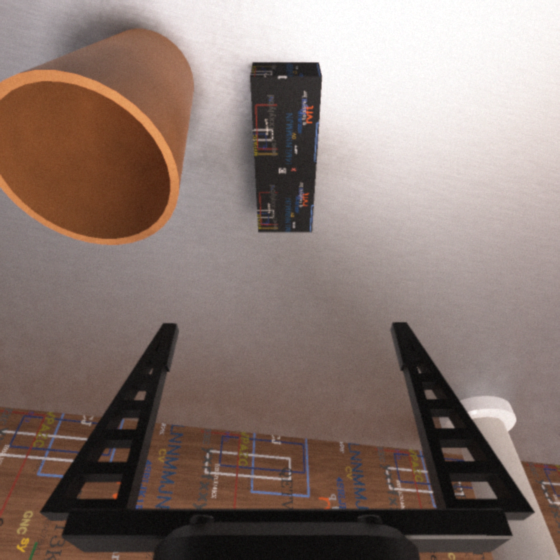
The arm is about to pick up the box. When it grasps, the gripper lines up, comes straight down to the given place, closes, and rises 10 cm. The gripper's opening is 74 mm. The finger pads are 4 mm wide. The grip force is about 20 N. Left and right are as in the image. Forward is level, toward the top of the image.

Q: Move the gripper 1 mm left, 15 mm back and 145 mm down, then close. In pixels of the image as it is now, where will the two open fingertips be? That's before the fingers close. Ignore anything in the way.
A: [223, 164] and [339, 163]

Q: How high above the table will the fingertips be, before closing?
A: 22 mm

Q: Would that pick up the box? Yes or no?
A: Yes
